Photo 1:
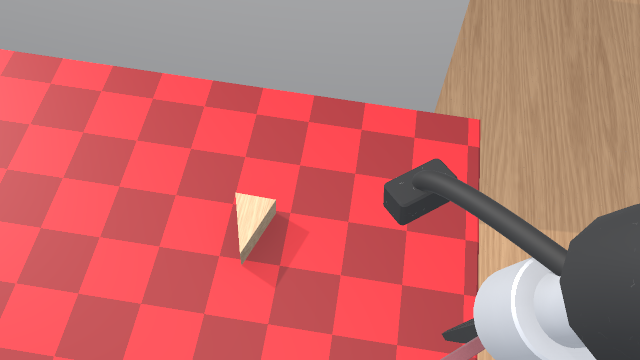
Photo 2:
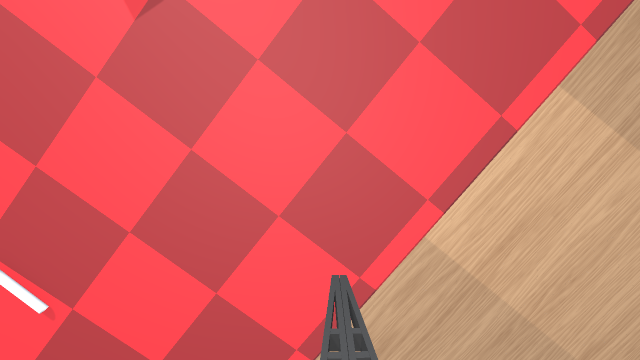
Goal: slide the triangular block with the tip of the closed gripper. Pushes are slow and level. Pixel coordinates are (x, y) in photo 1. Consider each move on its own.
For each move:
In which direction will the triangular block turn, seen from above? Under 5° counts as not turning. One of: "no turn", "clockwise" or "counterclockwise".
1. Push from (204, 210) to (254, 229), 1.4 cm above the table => counterclockwise
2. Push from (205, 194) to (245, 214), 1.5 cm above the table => clockwise
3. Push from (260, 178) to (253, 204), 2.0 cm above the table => no turn
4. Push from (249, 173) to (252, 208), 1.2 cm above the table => no turn
